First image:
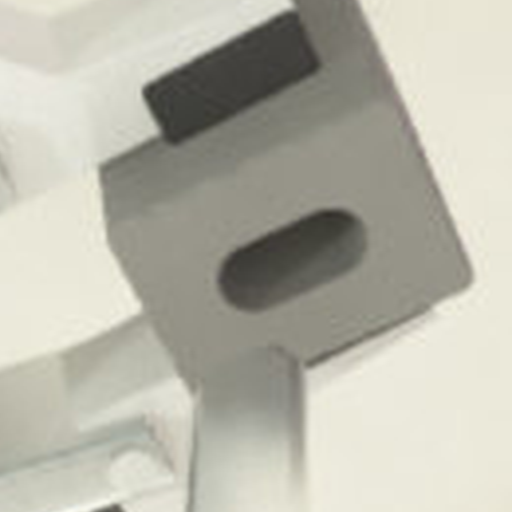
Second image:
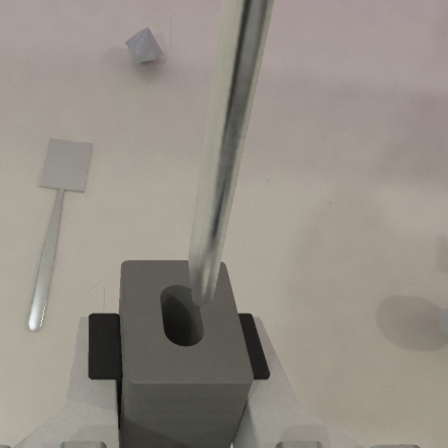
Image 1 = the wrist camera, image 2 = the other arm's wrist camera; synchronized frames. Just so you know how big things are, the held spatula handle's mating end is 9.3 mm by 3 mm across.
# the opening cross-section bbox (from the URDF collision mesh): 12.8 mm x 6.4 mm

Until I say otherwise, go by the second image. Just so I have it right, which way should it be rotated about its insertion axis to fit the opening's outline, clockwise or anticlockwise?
Anticlockwise

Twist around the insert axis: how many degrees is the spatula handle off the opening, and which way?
3°, clockwise

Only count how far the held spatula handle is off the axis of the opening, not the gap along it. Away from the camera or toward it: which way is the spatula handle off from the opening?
toward

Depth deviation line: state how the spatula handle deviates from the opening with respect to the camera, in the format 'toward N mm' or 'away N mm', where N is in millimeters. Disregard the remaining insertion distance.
toward 5.0 mm

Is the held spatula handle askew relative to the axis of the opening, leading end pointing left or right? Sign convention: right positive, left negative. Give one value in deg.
1

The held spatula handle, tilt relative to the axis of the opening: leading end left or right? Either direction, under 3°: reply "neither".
neither

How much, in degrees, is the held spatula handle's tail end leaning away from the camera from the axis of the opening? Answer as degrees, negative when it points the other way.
-7

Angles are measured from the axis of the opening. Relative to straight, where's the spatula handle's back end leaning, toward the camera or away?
It's leaning toward the camera.
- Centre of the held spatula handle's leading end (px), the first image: (250, 362)
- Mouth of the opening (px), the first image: (292, 260)
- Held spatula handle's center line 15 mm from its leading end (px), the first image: (248, 464)
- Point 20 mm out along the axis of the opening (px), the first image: (325, 381)
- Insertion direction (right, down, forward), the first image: [0.01, -0.57, 0.82]
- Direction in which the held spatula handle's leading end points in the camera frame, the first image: [0.13, -0.58, 0.80]
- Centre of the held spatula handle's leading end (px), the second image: (197, 291)
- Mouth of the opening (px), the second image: (181, 314)
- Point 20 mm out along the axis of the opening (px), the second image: (195, 224)
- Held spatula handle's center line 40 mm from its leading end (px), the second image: (239, 42)
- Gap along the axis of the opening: 11.7 mm
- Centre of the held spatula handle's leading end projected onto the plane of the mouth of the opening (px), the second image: (188, 340)
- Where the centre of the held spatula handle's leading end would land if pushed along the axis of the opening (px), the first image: (235, 293)

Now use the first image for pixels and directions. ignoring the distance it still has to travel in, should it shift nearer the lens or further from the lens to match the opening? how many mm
nearer the lens, 1.6 mm

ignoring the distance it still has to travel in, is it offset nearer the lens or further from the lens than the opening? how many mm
further from the lens, 1.6 mm
